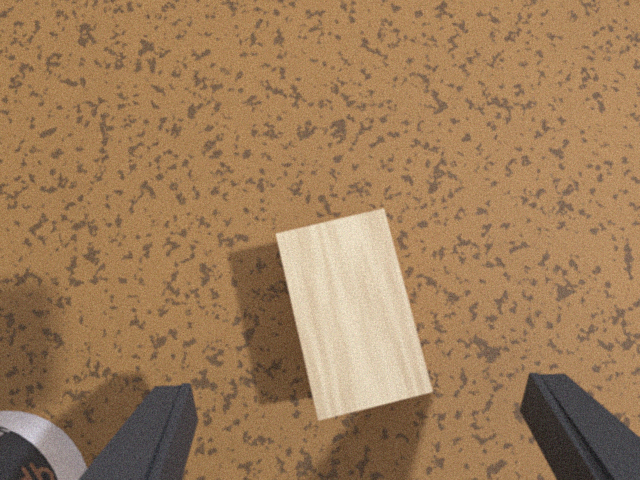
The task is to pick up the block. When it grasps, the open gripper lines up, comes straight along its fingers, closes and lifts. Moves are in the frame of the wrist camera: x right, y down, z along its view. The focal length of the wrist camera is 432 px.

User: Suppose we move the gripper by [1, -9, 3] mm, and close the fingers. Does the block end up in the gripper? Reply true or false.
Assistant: false

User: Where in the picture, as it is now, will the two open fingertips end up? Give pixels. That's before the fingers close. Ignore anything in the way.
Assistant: [201, 362] and [519, 352]

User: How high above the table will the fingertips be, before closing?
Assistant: 37 mm

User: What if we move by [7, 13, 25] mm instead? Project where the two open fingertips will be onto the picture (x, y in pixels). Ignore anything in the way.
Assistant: [241, 413] and [509, 405]

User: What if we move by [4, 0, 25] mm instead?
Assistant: [229, 372] and [498, 364]

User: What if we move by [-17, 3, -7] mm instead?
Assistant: [118, 424] and [467, 414]
